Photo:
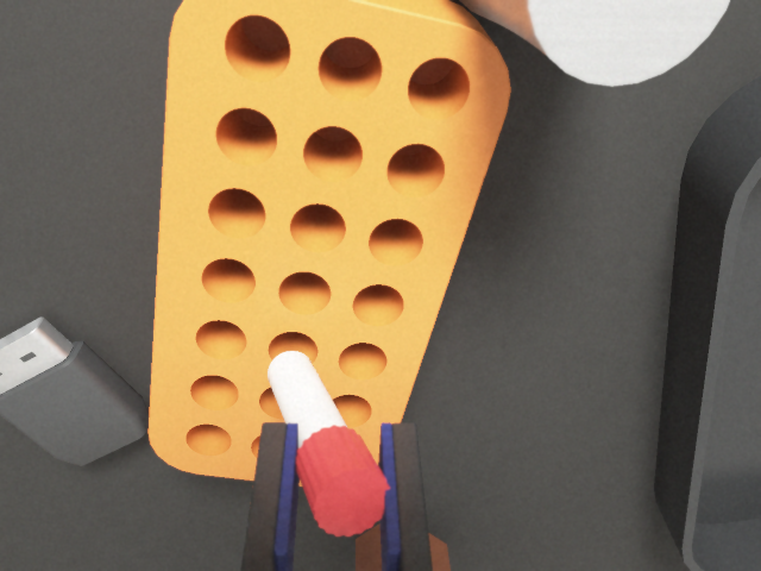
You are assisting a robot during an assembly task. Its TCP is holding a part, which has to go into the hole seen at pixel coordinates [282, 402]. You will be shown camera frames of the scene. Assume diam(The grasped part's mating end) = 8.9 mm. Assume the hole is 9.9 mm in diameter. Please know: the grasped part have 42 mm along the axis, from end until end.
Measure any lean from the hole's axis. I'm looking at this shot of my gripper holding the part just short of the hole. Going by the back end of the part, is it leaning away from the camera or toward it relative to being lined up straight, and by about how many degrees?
Toward the camera, 16.4°
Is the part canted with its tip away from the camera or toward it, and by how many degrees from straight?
Tip away from the camera, 16.4°
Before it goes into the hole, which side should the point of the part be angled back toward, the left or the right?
It should be angled back toward the right.
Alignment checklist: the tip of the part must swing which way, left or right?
right
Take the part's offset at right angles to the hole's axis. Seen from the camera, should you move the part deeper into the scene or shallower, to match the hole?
Deeper
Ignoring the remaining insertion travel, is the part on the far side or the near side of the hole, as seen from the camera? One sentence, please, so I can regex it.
It is on the near side.
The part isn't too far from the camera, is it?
No, it isn't.
